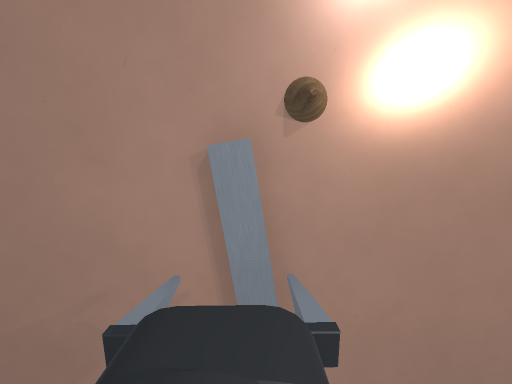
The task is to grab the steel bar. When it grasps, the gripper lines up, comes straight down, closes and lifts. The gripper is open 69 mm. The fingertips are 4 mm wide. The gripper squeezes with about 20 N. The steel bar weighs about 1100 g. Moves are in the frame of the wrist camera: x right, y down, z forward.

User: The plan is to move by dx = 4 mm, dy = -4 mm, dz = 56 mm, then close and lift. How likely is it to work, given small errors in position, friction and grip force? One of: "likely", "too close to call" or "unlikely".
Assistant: unlikely

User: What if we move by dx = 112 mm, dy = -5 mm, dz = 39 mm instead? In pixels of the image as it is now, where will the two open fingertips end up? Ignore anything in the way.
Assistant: (332, 252) and (415, 251)

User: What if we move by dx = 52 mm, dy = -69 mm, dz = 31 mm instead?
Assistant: (260, 175) and (347, 174)

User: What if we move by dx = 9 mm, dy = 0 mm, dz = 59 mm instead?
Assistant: (212, 252) and (288, 251)

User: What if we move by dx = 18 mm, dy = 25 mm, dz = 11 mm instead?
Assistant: (211, 307) and (310, 306)

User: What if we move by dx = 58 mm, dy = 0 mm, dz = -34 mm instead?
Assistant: (274, 304) and (413, 303)

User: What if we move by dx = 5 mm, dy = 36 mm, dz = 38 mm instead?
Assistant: (202, 303) and (286, 302)

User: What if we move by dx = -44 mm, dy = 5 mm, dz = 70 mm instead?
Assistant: (160, 254) and (231, 254)

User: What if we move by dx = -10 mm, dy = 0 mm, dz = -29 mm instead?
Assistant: (143, 299) and (276, 298)
